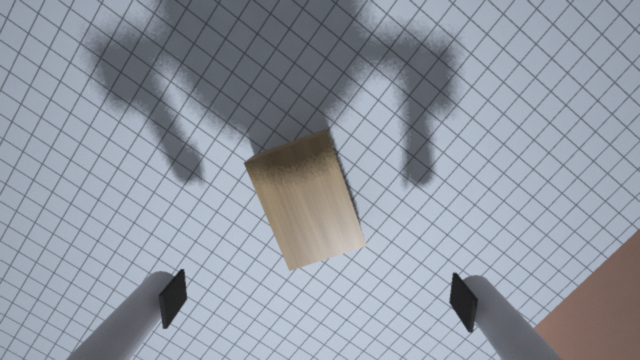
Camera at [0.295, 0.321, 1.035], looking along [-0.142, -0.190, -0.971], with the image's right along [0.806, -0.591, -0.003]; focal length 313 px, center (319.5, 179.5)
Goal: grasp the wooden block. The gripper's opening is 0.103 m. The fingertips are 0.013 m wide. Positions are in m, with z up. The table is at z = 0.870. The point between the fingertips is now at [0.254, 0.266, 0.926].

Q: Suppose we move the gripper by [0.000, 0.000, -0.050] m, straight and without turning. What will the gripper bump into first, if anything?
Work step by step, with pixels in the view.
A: Path of the gripper's tip: [318, 285] to [319, 234]
Height above the table: 0.056 m to 0.007 m
Nothing is in the way.
Answer: Nothing

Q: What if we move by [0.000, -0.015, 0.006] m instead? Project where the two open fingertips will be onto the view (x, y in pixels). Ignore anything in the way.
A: [206, 320] and [476, 324]

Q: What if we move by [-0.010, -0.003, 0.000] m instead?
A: [173, 303] and [433, 306]
